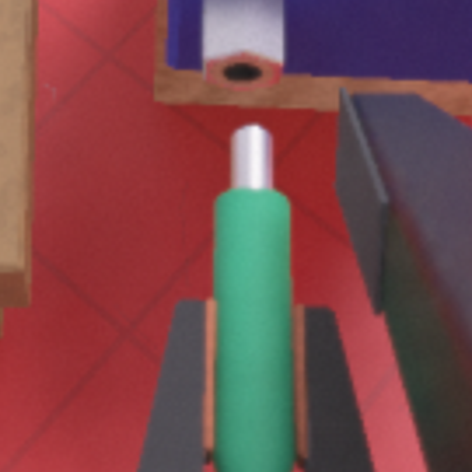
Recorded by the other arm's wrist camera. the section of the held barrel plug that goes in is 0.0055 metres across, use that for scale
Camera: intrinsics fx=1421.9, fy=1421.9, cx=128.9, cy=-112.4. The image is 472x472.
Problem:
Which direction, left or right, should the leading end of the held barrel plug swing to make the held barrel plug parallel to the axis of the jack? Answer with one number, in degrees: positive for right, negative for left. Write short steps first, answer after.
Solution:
Leading end at (251, 133)
30 mm back along its center line: (252, 345)
If it were straight, that would be at (251, 356)
The difference has a component of 1.2 px right
At about 8.21 px/mm, that's 1.2 / 8.21 = 0.1 mm
Its tail end leans asin(0.1 / 30) = 0° that way
Answer: 0
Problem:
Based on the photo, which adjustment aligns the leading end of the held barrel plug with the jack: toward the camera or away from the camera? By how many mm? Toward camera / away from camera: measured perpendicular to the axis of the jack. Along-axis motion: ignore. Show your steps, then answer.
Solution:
Leading end at (251, 133), jack at (242, 72)
Gap along the axis ≈ 9.9 mm
Pushed straight in, it lands at (251, 68)
Its miss has a component of 4.1 px toward the camera
Scale that way ≈ 3.36 px/mm
Offset = 4.1 / 3.36 = 1.2 mm
Answer: Away, 1.2 mm
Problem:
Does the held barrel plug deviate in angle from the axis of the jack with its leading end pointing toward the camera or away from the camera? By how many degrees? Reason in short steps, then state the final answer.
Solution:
If it were straight, the held barrel plug would be seen about 65° from end-on
It's seen about 57° from end-on
Its tail end leans 65 - 57 = 8° toward the camera, so its leading end points away from the camera
Answer: Away, 8°
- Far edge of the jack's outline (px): (242, 82)
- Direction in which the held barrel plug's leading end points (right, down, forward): [0.05, -0.74, 0.67]
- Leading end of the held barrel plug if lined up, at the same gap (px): (241, 137)
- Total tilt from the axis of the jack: 7°
